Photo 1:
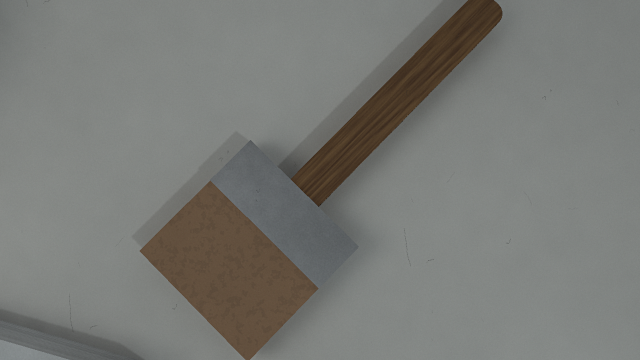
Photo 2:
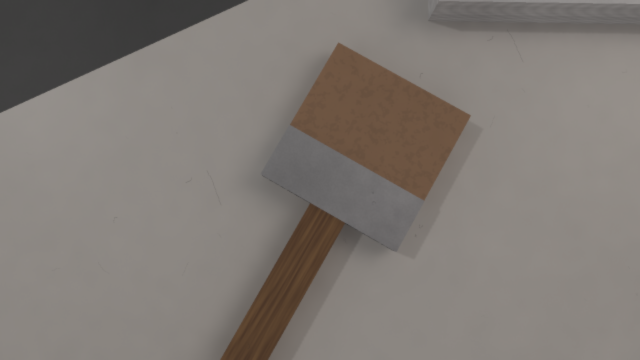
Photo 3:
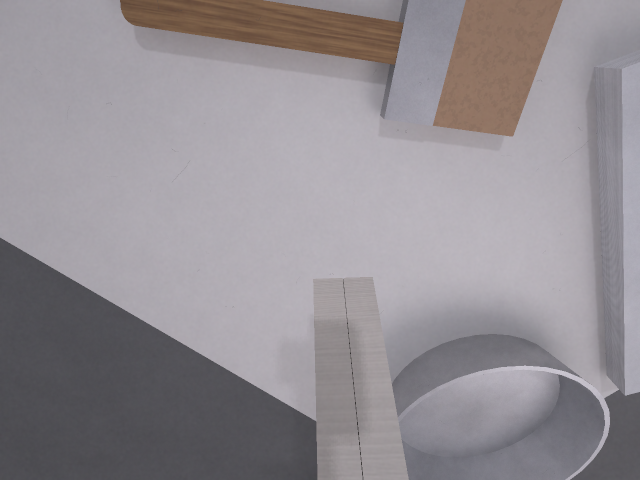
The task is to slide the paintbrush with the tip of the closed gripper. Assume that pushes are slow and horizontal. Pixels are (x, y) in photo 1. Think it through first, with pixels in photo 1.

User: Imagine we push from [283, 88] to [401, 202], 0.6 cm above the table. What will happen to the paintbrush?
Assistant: Center of mass: [303, 194]
Looking along the push, its line passes 3.0 cm left of the center of mass.
Pushing on the left turns it clockwise.
Answer: It slides, and turns clockwise by about 35° (seen from above).
